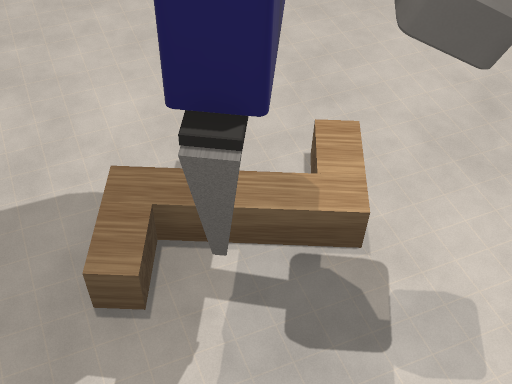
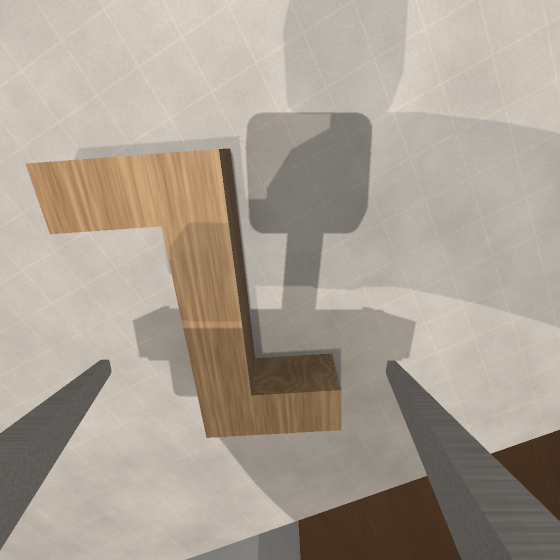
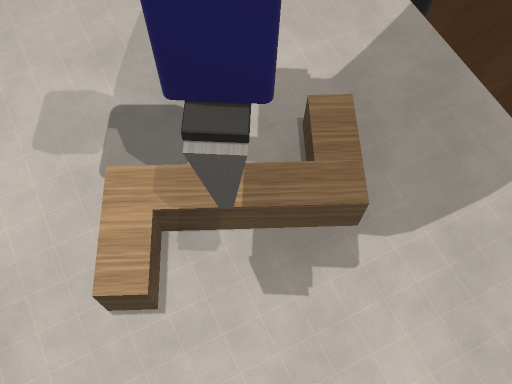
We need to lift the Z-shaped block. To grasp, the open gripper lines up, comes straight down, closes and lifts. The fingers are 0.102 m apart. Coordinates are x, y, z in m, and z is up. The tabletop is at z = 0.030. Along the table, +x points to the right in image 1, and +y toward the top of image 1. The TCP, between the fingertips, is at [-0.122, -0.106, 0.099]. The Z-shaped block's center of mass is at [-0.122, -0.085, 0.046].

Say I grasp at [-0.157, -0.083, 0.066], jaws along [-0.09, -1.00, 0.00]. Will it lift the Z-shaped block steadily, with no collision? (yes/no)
no
